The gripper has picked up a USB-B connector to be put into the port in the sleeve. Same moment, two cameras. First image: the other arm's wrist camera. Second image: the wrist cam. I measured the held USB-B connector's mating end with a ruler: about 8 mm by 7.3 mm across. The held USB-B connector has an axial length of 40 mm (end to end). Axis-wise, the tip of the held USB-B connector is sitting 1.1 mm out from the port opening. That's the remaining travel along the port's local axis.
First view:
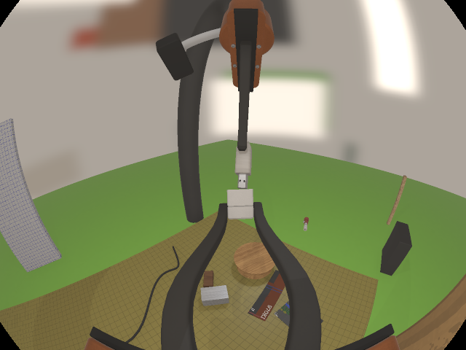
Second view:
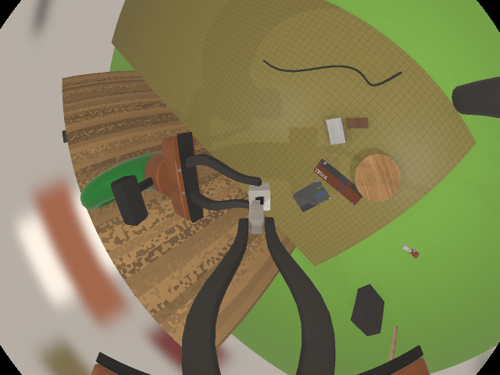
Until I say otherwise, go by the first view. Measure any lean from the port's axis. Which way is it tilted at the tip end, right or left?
left
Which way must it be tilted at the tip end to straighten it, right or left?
right
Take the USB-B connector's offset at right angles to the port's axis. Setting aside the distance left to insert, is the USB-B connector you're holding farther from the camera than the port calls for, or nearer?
Nearer
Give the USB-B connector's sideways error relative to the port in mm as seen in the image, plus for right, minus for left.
+2.0 mm
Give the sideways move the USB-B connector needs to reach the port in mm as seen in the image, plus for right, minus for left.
-2.0 mm
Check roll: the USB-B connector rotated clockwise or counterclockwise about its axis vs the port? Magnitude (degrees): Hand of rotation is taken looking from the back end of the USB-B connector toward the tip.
Hard to tell from this view: probably between 29 degrees clockwise and 0 degrees. I'd look again from closer, or from another side.
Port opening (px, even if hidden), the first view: x=240, y=190
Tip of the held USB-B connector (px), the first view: x=242, y=188
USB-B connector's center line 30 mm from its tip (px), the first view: x=244, y=154
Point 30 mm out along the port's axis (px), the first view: x=238, y=156
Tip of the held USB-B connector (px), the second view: x=255, y=203
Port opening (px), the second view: x=259, y=200
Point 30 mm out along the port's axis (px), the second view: x=259, y=216
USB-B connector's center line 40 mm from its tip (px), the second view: x=256, y=229
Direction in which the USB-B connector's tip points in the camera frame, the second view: [0.02, -0.43, 0.90]
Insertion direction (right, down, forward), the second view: [0.06, -0.34, 0.94]
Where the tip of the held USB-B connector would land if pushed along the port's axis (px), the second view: x=255, y=202
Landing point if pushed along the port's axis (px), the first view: x=242, y=189
